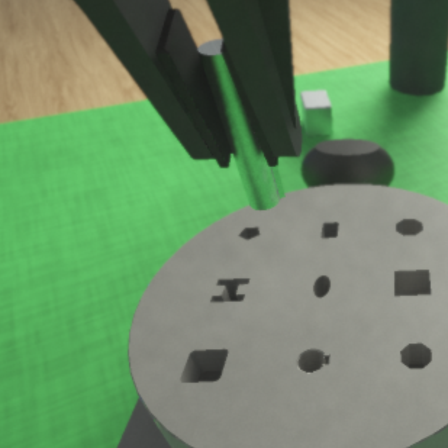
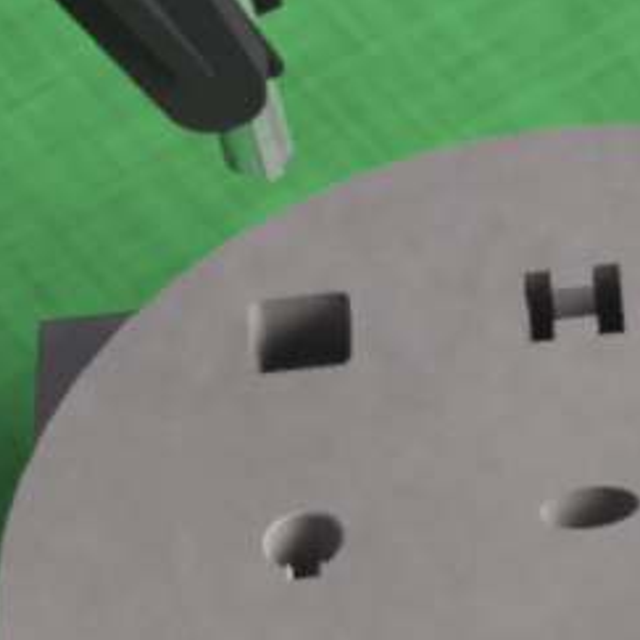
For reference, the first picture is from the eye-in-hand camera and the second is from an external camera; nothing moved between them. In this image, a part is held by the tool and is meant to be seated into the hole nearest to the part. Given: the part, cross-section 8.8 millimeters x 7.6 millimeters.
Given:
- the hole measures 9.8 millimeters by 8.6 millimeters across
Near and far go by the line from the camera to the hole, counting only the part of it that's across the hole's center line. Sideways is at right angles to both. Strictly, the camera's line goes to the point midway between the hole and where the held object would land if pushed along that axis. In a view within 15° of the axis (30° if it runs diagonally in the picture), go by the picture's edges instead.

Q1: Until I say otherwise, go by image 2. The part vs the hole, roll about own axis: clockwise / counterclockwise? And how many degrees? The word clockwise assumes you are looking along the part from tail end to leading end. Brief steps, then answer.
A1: Across its leading end, its midline runs from [227, 166] to [289, 136]
Matched to the hole, that would run from [224, 157] to [292, 145]
So it's rolled about 24° counterclockwise
Answer: Counterclockwise, 24 degrees
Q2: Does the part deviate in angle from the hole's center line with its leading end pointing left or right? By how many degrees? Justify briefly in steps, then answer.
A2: Leading end at [258, 151]
10 mm back along its center line: [238, 85]
If it were straight, that would be at [245, 84]
The difference has a component of 7.1 px left
At about 9.45 px/mm, that's 7.1 / 9.45 = 0.8 mm
Its tail end leans asin(0.8 / 10) = 5° that way, so its leading end points right
Answer: Right, 5 degrees
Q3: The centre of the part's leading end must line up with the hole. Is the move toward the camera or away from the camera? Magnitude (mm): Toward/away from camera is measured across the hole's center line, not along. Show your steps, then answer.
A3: Image 2: leading end at [258, 151], hole at [303, 540]
Image 1: leading end at [264, 200], hole at [311, 360]
Let g be the gap along the axis, d the offset away from image 2's camera, and s the offset to the right in image 2
s ≈ 3.3 mm
In image 2 it looks 42.2 mm out along the axis: 0.67 g + 0.75 d = 42.2
In image 1 it looks -1.8 mm across the axis (right is positive): -0.98 d + 0.17 s = -1.8
Solving: g = 60.3 mm, d = 2.4 mm
Answer: Toward, 2.4 mm
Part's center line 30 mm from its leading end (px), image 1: [230, 87]
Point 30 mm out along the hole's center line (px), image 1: [295, 295]
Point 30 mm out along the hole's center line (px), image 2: [269, 366]
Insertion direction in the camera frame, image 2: [0.02, 0.73, 0.69]
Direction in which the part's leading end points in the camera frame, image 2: [0.10, 0.72, 0.68]
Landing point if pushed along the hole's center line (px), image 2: [329, 519]
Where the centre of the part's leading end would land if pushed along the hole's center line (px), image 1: [303, 353]
